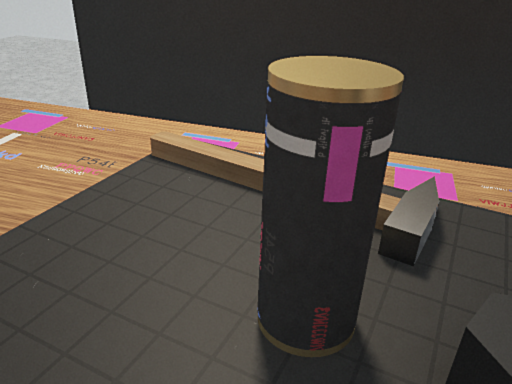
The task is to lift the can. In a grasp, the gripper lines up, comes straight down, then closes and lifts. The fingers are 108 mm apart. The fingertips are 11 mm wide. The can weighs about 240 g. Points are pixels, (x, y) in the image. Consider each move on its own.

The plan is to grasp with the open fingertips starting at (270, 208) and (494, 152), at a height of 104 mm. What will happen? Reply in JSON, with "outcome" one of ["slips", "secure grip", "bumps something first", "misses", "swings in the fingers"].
{"outcome": "misses"}

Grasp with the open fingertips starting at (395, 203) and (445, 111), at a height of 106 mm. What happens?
The fingers miss it, and close on air.

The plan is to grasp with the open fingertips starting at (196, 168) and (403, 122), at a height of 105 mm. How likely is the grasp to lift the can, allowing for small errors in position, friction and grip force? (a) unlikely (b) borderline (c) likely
c

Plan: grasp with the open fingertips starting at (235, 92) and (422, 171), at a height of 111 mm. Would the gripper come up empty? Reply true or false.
false

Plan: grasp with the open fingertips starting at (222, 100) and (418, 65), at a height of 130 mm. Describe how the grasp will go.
It's held firmly, and lifts cleanly.

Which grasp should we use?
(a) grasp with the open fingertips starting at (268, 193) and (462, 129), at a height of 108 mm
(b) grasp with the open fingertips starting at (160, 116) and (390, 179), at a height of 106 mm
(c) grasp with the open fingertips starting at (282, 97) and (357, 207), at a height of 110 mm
(c)

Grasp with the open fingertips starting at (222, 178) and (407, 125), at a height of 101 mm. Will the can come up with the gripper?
Yes

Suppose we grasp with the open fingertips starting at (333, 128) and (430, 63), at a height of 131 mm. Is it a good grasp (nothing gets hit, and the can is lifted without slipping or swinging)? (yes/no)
no

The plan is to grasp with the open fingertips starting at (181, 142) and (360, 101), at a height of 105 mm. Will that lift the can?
No
